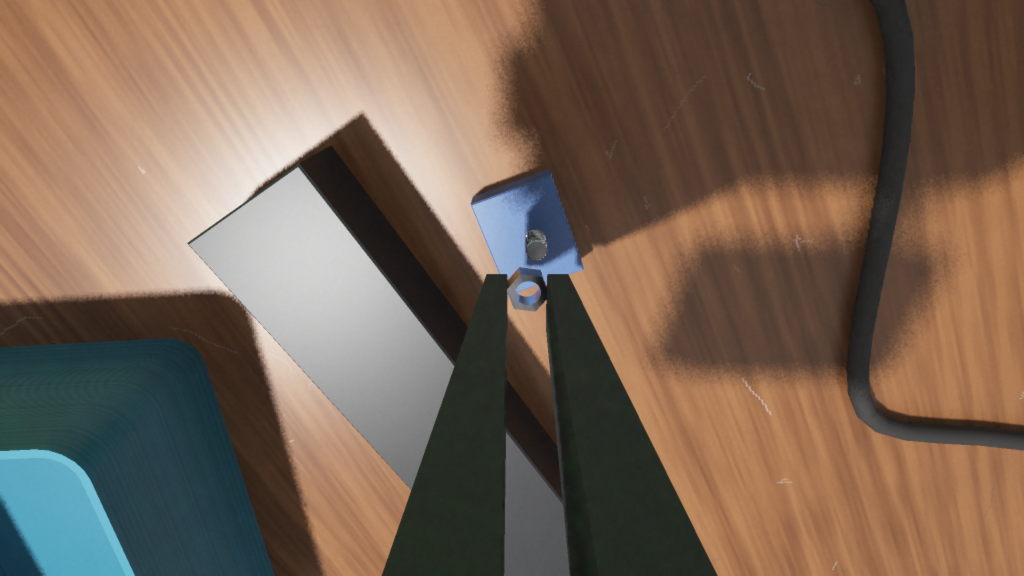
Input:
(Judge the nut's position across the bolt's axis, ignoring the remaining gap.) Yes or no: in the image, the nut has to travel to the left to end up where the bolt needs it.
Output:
No
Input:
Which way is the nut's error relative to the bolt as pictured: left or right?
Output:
Left
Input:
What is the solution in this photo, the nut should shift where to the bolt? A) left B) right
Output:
B
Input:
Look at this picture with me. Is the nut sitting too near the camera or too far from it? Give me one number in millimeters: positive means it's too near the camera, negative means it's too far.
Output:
-5.5 mm
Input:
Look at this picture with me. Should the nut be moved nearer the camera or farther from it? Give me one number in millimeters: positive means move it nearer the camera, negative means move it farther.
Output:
+5.5 mm
